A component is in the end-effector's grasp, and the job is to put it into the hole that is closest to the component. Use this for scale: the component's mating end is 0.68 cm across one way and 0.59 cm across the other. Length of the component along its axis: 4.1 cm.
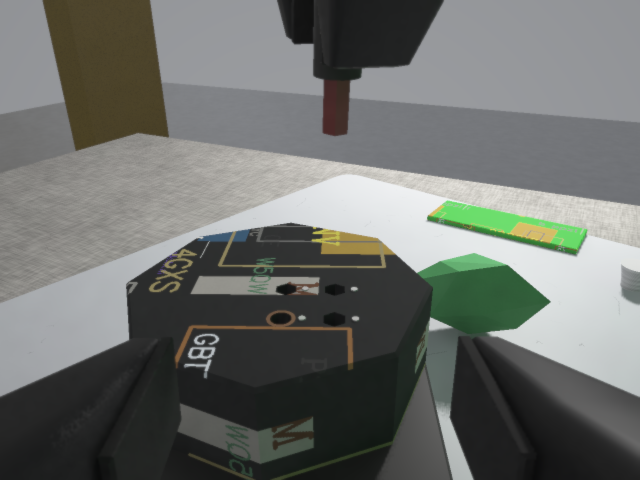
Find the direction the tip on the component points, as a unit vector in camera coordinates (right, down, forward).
[-0.02, 0.86, 0.52]
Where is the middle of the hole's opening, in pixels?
(334, 319)
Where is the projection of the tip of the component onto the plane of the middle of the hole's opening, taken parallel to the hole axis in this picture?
(334, 319)
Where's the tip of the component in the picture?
(335, 131)
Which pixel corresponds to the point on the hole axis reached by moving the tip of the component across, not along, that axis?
(334, 131)
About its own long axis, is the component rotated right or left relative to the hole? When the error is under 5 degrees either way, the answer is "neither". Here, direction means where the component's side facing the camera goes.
neither
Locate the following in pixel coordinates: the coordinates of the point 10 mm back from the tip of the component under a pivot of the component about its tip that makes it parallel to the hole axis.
(335, 88)
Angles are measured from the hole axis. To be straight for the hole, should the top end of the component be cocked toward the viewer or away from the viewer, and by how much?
Away from the viewer, 6°
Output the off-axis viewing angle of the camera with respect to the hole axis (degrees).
56
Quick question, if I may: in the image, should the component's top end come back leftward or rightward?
It should come back 2° leftward.
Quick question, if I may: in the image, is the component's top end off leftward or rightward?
It is off 2° rightward.
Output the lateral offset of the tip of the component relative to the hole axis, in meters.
0.000
